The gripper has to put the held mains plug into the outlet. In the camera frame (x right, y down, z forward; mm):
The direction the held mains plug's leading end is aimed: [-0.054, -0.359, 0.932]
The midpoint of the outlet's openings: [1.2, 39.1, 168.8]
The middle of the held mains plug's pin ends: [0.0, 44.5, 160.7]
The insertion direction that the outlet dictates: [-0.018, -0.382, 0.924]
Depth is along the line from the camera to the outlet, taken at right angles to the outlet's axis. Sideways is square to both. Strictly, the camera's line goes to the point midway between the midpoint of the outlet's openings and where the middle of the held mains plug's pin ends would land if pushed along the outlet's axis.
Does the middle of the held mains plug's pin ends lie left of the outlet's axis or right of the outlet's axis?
Left

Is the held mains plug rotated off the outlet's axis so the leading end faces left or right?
Left

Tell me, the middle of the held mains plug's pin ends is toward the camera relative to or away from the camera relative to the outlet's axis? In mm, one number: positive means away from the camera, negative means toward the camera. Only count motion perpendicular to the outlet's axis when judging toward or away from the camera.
+2

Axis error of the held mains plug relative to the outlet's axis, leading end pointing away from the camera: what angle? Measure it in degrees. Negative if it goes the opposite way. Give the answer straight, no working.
+1
